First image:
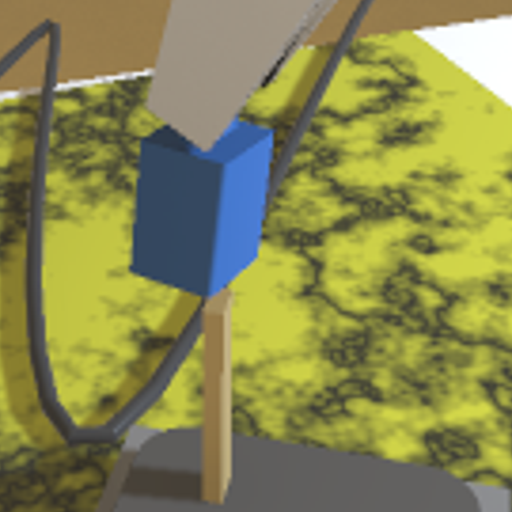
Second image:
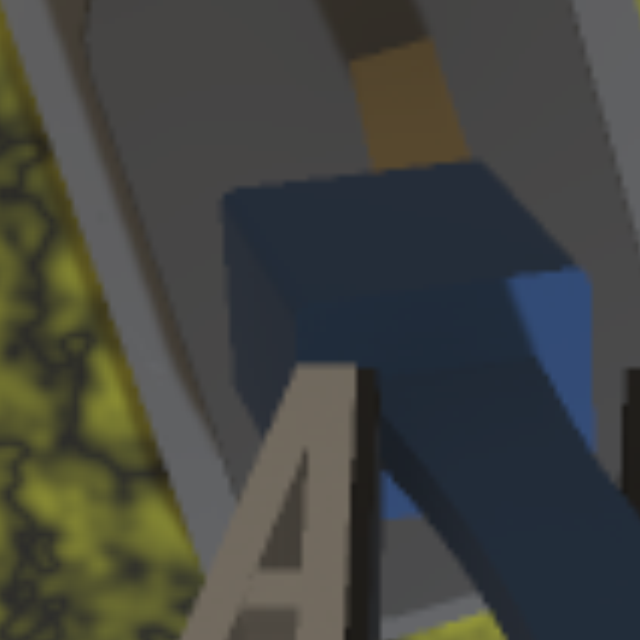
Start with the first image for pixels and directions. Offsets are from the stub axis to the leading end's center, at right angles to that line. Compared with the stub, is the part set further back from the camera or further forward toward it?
Further forward
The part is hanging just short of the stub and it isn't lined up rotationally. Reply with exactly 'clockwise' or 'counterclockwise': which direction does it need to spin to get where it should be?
counterclockwise
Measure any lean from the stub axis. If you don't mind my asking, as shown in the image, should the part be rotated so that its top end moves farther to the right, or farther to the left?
Its top end should move 6° farther to the left.
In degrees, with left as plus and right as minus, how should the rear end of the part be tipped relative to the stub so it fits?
+6°
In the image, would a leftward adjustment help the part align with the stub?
No
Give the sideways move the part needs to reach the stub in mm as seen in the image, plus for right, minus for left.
+3 mm
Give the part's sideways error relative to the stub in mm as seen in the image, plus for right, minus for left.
-3 mm
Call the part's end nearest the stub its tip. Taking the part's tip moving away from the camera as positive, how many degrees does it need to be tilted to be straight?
8°
